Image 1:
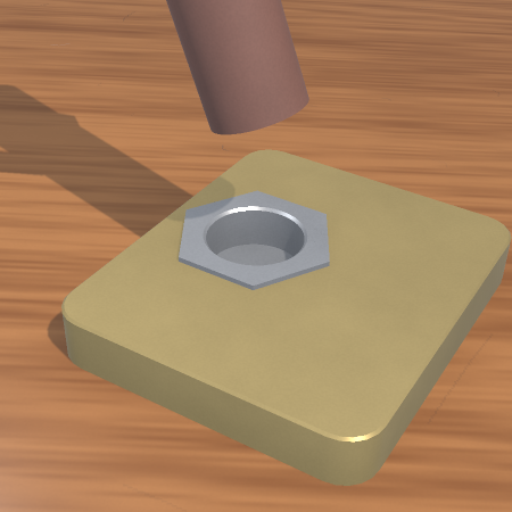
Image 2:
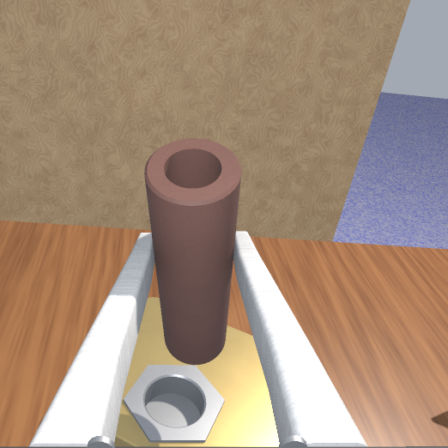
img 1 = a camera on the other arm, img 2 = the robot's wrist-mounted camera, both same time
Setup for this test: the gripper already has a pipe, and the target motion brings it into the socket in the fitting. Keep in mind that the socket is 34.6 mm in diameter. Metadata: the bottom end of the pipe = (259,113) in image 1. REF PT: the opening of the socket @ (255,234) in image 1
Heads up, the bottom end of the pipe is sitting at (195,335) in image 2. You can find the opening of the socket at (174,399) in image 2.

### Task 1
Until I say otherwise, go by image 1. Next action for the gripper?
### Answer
Swing the pipe's top 18° right and 10° towards the camera, pivoting on its tip. Shift the pipe 5.5 mm away from the camera. Then guide it straight in.
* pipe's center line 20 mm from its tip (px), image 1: (240,51)
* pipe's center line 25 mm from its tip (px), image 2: (194,311)
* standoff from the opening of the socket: 49.8 mm
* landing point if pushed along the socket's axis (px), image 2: (184,398)
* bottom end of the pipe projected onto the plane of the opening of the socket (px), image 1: (256,243)
